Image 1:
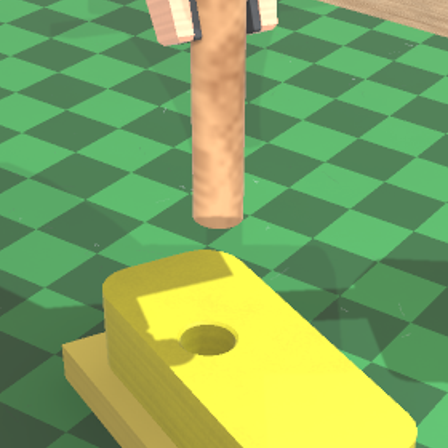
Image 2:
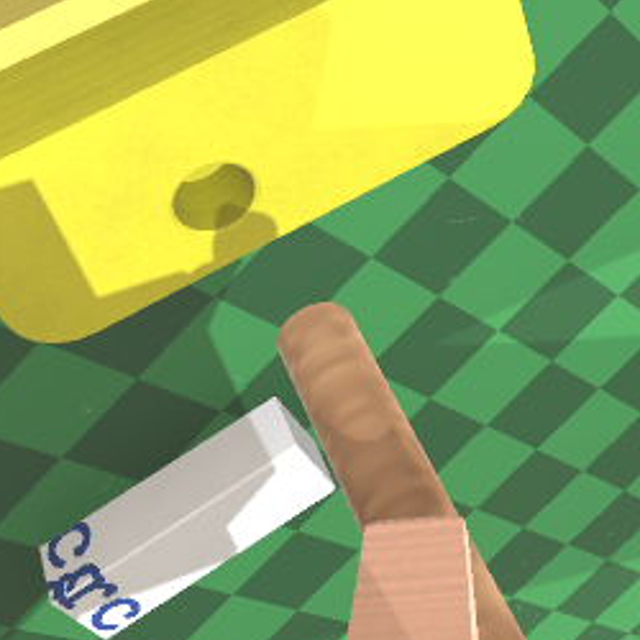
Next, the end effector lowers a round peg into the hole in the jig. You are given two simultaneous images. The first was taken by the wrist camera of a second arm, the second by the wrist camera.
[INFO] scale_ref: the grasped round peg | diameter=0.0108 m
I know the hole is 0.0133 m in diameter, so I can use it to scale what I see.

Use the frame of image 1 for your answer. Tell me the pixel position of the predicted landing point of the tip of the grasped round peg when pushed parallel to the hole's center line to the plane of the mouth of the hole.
x=218, y=347

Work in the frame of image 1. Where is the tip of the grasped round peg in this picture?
x=218, y=216

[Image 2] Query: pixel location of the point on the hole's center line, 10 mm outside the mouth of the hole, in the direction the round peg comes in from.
x=234, y=239

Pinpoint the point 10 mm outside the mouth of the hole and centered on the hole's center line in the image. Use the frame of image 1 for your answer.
x=207, y=301

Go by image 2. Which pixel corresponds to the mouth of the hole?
x=216, y=200

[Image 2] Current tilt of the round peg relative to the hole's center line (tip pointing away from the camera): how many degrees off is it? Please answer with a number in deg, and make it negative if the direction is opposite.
0

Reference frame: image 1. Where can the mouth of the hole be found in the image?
x=207, y=337

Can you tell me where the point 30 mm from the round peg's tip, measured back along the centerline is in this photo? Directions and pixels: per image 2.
x=400, y=505

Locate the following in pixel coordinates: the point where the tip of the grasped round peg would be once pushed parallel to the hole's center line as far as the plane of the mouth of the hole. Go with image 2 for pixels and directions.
x=241, y=186

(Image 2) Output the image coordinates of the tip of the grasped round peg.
x=314, y=332

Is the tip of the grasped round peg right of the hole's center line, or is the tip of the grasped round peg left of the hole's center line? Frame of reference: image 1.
right

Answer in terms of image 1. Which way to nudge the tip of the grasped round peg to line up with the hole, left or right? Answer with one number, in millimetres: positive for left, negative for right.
2
